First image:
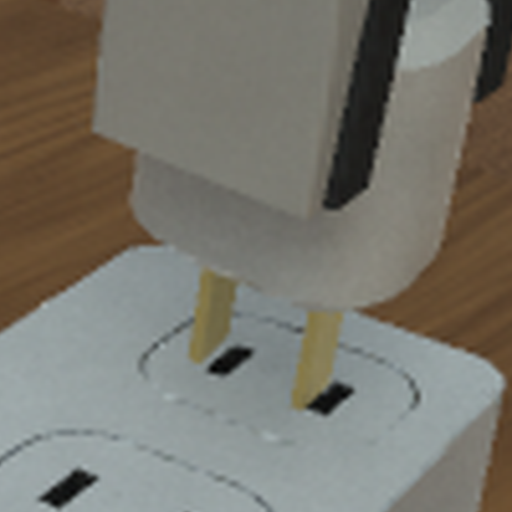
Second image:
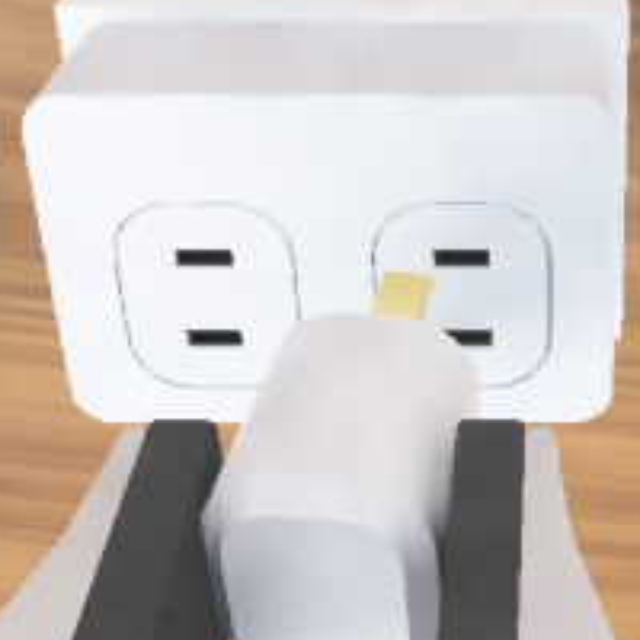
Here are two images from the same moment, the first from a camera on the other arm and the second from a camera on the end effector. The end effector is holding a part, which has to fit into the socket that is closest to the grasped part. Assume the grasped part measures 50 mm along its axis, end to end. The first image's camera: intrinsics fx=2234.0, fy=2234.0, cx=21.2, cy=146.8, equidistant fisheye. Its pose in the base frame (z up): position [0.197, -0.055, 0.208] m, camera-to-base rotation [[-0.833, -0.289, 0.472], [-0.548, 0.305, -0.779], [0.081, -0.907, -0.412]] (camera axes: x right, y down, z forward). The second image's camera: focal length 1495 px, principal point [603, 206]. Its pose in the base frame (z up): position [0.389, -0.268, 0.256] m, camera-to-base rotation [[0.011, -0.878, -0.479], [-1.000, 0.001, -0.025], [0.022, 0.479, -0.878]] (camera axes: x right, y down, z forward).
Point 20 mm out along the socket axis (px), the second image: [453, 385]
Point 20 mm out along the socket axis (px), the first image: [304, 218]
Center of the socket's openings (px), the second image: [463, 299]
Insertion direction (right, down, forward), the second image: [-0.02, -0.48, 0.88]
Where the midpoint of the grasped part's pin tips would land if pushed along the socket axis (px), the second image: [415, 299]
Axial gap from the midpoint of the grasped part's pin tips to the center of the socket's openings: 3.6 mm

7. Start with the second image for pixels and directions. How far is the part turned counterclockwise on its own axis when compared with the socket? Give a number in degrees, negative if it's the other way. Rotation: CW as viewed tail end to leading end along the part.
0
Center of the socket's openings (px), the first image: [280, 379]

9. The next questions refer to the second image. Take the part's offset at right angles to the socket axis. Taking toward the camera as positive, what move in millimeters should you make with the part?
1.1 mm

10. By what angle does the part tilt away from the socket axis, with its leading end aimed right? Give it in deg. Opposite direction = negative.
6

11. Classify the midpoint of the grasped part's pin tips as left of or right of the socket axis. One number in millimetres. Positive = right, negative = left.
-6.3

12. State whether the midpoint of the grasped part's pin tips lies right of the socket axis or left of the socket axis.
Left
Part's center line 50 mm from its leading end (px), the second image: [317, 602]

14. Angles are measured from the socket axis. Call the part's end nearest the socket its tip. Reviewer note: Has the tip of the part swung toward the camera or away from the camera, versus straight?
The tip has swung 5° toward the camera.

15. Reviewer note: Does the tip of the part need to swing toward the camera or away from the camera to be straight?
The tip needs to swing 5° away from the camera.
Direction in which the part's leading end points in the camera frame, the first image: [-0.08, 0.84, 0.53]
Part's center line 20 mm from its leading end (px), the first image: [285, 221]
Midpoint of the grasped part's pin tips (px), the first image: [258, 373]
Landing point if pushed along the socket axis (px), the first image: [253, 402]
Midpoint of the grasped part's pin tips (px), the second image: [412, 314]

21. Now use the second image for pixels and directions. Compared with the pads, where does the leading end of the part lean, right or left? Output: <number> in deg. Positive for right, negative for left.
7

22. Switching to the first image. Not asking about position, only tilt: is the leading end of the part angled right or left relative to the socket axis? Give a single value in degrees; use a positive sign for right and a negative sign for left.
-1
